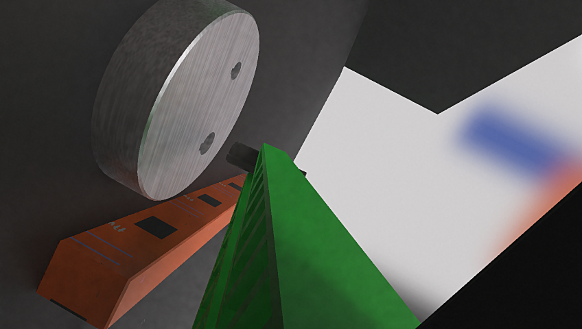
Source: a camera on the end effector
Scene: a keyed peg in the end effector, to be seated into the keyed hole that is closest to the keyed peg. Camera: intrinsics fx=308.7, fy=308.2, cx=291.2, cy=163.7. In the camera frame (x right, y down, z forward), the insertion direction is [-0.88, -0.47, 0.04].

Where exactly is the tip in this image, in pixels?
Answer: (232, 151)

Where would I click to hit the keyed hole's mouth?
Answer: (207, 143)

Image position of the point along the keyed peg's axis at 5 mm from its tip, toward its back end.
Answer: (245, 157)

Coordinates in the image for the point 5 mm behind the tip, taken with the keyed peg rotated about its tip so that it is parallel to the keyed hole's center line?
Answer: (244, 158)

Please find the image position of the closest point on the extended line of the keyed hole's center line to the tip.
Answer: (229, 155)

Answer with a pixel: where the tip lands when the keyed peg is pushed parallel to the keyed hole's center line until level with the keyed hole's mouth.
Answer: (210, 140)

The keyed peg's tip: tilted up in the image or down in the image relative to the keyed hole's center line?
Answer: Down

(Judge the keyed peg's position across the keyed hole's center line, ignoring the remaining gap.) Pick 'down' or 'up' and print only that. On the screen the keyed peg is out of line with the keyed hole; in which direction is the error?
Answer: up

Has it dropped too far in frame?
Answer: No
